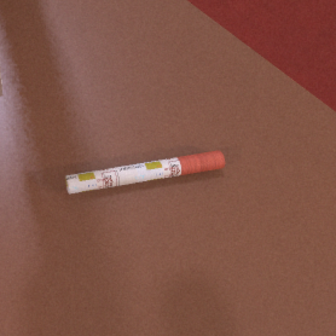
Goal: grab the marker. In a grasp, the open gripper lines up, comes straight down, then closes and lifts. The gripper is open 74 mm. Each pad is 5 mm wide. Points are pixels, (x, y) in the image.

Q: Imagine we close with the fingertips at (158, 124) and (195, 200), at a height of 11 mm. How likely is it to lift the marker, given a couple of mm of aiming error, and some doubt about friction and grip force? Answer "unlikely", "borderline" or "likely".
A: borderline
